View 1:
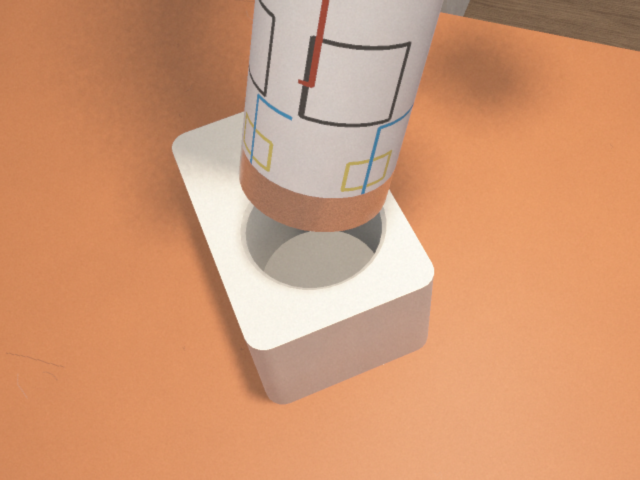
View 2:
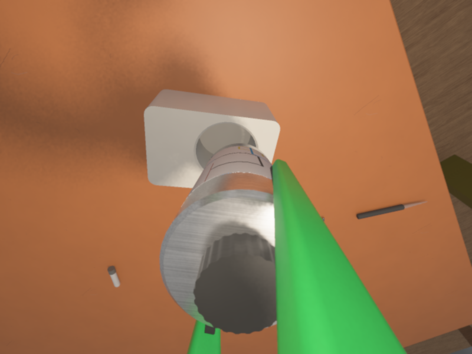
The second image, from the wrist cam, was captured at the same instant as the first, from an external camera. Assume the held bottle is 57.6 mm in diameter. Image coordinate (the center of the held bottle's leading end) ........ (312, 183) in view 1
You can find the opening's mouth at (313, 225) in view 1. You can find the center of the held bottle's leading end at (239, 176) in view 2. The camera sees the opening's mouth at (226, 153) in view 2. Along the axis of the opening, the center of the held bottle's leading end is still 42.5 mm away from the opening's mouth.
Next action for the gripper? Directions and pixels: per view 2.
Swing the held bottle's tail end 3 deg to the right and 18 deg further from the camera, pivoting on its leading end. Shift the held bottle 9.1 mm to the left and 1.9 mm nearer to the camera. Then guide it straight in.
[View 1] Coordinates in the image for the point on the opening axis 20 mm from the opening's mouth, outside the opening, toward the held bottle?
(308, 199)
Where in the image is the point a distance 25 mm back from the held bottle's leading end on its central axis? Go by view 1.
(322, 131)
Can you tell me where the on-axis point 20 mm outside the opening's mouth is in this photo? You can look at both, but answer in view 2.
(227, 163)
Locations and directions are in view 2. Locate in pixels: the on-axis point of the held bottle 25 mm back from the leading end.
(239, 185)
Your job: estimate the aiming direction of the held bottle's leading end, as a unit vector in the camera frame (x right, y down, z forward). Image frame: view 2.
[0.00, -0.26, 0.96]
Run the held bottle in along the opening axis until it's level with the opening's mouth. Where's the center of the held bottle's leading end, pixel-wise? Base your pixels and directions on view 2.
(235, 153)
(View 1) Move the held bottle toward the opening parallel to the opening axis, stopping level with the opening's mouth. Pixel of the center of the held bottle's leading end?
(321, 241)
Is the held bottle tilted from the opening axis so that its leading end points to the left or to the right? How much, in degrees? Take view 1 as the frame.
15 deg left
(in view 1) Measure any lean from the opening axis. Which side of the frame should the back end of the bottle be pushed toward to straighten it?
Left
